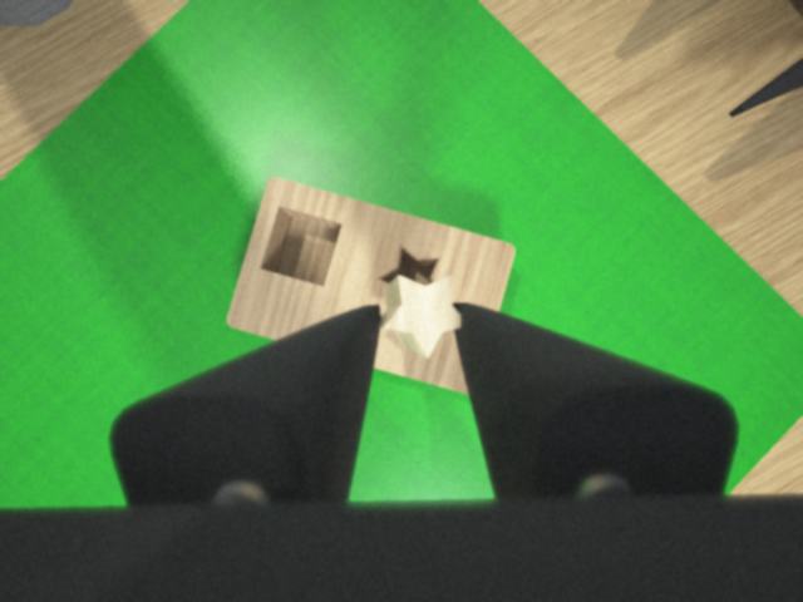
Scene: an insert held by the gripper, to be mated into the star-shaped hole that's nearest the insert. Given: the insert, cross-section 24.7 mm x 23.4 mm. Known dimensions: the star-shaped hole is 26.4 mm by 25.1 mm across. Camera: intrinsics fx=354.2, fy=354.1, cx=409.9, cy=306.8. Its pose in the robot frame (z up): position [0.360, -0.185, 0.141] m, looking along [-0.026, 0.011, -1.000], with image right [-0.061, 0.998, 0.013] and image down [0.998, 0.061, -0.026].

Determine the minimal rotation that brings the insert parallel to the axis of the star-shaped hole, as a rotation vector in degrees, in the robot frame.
[9, 1, 0]
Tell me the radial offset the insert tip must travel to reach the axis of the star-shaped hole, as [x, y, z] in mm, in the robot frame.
[-15.7, 3.1, 0.0]
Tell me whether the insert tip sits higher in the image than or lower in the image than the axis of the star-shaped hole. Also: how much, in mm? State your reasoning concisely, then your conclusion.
Tip at (403,314), star-shaped hole at (413,277)
Gap along the axis ≈ 7.7 mm
Pushed straight in, it lands at (403,314)
Its miss has a component of 36.5 px toward the bottom of the picture
Scale that way ≈ 2.36 px/mm
Offset = 36.5 / 2.36 = 15.5 mm
Final answer: 15.5 mm lower
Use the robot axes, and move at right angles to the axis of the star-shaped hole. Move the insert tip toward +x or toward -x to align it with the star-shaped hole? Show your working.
Move to the right ≈ 4.1 mm, along [-0.06, 1.00, 0.00]
Move toward the bottom of the picture ≈ -15.5 mm, along [1.00, 0.06, 0.00]
x: 4.1 × -0.06 + -15.5 × 1.0 = -15.7 mm
Final answer: -x
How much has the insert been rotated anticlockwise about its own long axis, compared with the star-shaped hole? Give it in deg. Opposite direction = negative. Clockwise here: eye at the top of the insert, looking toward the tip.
+18
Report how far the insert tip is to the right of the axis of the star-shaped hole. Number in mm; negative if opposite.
-4.1
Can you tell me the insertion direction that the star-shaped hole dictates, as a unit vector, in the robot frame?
[0.00, 0.00, -1.00]
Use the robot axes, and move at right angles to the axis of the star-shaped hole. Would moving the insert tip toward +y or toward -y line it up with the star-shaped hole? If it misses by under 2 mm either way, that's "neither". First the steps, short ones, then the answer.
Move to the right ≈ 4.1 mm, along [-0.06, 1.00, 0.00]
Move toward the bottom of the picture ≈ -15.5 mm, along [1.00, 0.06, 0.00]
y: 4.1 × 1.0 + -15.5 × 0.06 = 3.2 mm
Final answer: +y
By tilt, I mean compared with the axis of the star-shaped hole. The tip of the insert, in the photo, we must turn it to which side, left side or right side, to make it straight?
right
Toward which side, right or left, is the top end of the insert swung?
right
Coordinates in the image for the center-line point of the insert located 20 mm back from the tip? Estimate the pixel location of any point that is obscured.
(412,313)
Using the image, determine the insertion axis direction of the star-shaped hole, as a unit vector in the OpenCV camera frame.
[-0.01, 0.03, 1.00]
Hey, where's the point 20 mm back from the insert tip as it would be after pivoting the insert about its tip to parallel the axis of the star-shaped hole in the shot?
(403,314)
